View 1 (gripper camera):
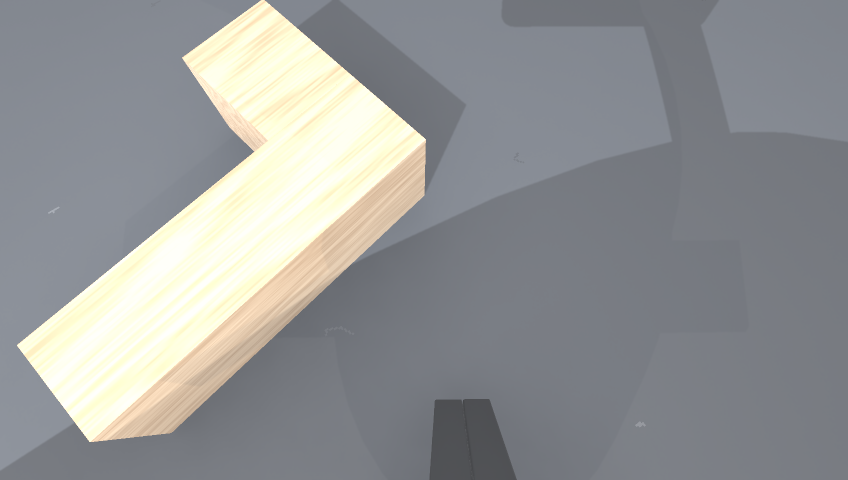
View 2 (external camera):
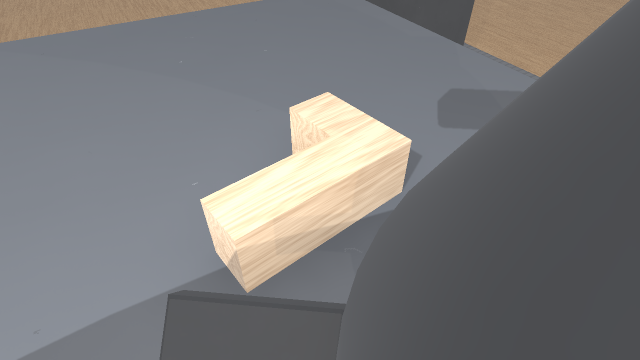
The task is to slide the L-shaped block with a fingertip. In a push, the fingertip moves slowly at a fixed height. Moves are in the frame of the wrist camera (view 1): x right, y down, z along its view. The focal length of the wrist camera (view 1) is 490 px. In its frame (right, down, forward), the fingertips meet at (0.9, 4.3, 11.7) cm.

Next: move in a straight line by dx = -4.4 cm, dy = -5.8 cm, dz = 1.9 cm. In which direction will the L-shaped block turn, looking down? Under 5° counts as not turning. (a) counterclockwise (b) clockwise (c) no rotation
a

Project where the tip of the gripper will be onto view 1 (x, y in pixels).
(298, 184)

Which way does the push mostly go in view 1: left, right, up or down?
up

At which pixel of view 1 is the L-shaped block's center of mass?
(266, 212)
